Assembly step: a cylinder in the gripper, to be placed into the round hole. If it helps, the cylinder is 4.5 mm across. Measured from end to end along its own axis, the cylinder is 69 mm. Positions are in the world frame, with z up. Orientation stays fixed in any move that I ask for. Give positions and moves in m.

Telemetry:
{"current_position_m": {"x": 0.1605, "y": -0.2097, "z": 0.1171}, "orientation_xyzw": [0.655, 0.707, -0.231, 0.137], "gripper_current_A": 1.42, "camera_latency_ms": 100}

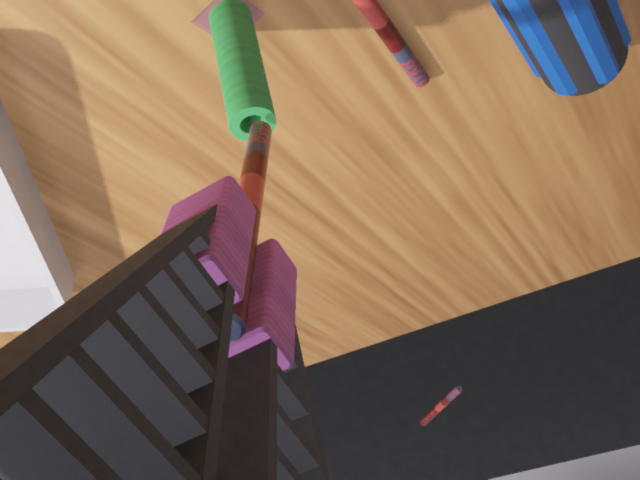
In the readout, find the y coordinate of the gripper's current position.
-0.2097 m
